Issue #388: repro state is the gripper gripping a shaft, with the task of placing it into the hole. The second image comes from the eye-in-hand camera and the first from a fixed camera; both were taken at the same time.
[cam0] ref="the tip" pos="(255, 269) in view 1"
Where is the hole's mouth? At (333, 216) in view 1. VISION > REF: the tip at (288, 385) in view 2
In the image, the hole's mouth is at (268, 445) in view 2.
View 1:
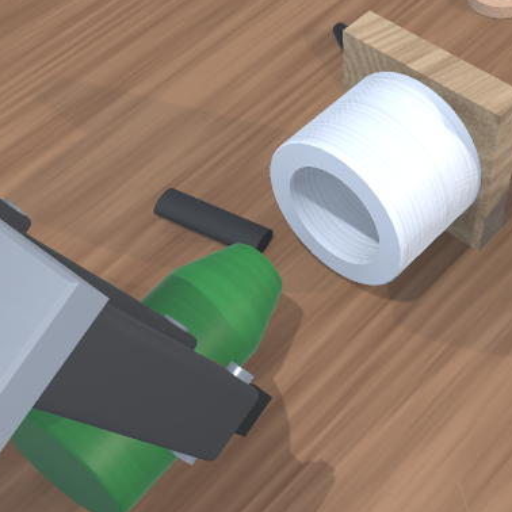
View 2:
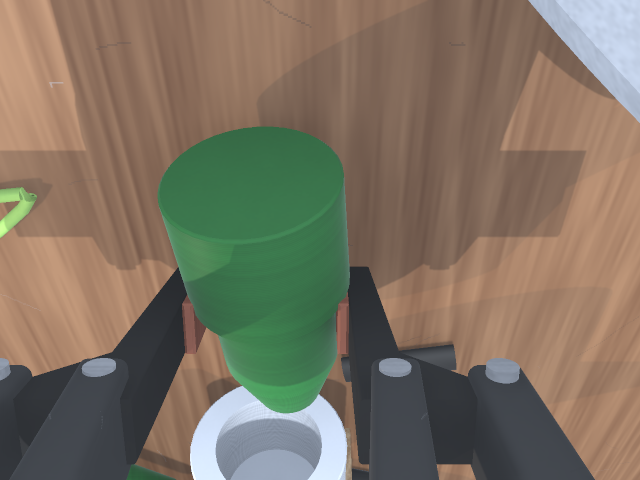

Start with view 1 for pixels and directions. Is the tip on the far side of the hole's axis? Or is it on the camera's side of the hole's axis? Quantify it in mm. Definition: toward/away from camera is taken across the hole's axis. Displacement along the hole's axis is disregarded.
Far side, 6.5 mm
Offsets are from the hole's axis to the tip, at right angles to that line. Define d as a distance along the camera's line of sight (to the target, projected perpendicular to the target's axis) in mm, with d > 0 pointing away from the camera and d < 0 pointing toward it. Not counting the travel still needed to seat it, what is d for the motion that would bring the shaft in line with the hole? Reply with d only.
-6.5
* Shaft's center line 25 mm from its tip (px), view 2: (276, 317)
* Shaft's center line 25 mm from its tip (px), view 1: (183, 342)
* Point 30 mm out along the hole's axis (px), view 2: (261, 377)
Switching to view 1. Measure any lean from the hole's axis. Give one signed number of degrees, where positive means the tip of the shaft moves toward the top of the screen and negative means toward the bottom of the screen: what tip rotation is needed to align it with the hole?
-4
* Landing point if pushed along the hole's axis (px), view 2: (291, 430)
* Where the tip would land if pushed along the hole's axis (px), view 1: (315, 217)
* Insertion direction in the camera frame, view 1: [0.62, -0.64, 0.45]
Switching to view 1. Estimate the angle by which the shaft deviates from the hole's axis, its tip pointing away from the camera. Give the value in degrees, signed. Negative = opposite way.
2
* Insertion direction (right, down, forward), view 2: [0.00, 0.73, 0.69]
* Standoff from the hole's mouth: 20.8 mm
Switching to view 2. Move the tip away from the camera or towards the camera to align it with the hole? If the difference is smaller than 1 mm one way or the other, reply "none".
Towards
